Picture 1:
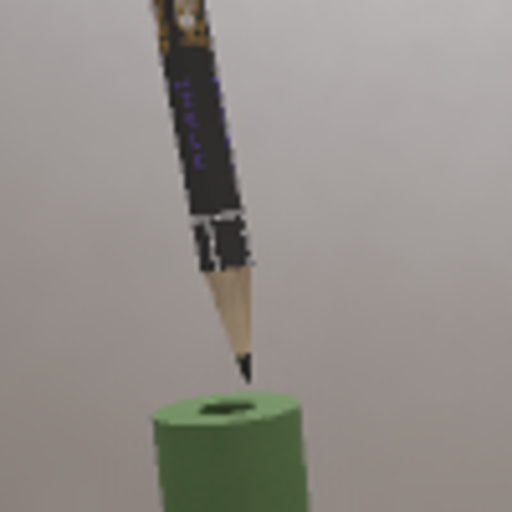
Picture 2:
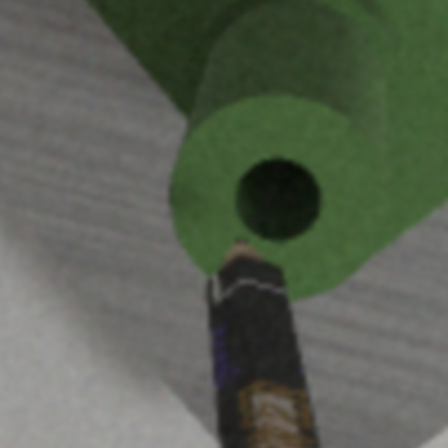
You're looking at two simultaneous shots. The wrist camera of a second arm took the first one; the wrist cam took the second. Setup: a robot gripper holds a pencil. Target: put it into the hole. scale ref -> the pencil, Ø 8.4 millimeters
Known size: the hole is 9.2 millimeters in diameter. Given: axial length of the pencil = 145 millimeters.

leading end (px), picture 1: (248, 382)
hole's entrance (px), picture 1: (226, 408)
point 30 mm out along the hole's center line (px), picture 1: (206, 214)
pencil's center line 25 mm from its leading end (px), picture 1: (218, 219)
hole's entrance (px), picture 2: (278, 199)
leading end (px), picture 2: (240, 241)
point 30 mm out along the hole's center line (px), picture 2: (261, 309)
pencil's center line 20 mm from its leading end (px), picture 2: (249, 303)
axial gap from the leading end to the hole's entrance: 4 mm
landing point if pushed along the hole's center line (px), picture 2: (242, 227)
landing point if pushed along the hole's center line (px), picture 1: (251, 409)
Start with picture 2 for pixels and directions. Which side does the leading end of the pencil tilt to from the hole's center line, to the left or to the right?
left
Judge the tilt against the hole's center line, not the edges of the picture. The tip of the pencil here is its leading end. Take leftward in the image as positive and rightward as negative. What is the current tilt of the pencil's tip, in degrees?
6°
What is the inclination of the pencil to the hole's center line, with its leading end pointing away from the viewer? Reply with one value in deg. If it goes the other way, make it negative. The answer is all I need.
+4
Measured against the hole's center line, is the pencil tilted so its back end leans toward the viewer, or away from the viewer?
toward
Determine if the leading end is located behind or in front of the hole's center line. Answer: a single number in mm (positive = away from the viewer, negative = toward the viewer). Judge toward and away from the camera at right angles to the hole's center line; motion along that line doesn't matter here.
+4
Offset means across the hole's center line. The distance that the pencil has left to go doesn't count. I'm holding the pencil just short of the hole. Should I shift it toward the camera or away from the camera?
I should shift it toward the camera.
